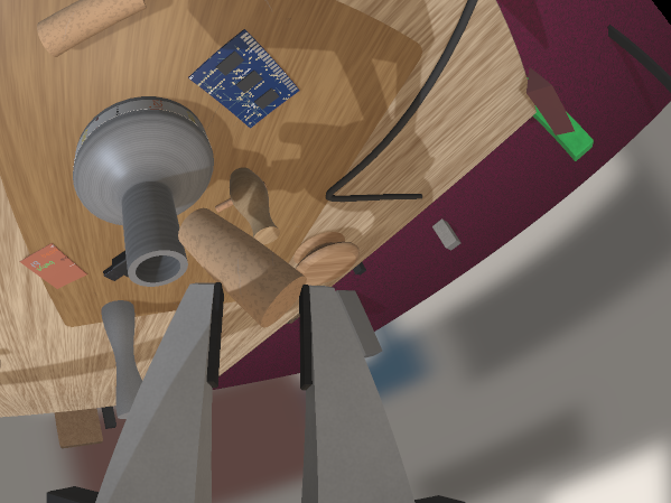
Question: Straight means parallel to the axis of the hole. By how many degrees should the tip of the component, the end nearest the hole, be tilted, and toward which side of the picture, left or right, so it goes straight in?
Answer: 27° to the right

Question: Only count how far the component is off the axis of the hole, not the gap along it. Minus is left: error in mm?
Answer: 15.4 mm

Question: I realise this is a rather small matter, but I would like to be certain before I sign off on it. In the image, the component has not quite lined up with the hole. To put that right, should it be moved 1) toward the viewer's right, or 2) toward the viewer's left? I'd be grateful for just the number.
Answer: 2

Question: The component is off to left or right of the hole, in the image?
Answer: Right

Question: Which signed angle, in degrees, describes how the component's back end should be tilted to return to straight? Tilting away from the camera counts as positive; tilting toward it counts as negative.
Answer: +5°

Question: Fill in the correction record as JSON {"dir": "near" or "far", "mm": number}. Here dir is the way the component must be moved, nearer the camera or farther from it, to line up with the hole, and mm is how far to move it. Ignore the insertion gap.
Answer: {"dir": "far", "mm": 23.7}
